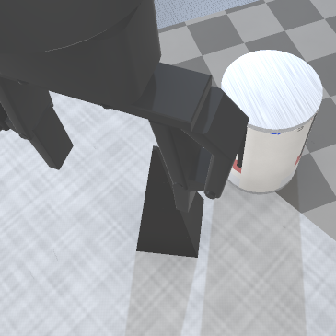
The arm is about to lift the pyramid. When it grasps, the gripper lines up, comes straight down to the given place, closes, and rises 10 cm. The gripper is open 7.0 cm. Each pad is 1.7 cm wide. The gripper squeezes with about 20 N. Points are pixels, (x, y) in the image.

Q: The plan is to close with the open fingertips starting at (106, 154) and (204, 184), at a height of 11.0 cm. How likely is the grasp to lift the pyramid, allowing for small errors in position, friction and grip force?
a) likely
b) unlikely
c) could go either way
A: a
